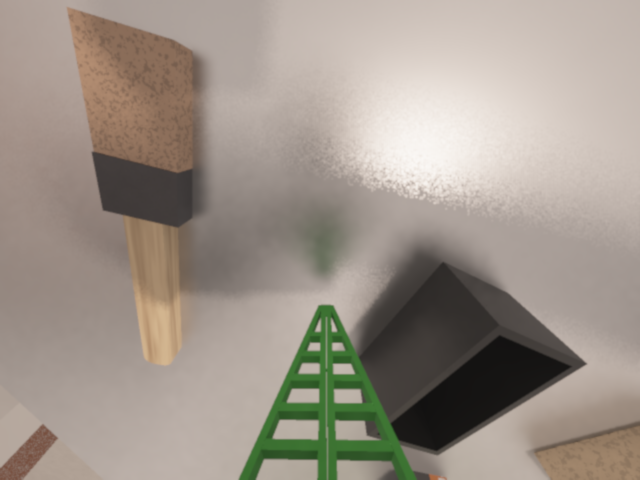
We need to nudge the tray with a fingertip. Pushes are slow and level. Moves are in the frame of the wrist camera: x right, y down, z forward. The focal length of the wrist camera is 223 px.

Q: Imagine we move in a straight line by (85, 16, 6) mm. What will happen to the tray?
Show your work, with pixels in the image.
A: The push goes from (325, 307) to (471, 331).
In the image, it goes mostly right.
The center of mass is at (437, 355). Projected to the push's height, it's at (434, 349).
The push's line passes above the center of mass.
Pushing right, above the center of mass, turns it clockwise.
Answer: It slides, and turns clockwise by about 40° (seen from above).
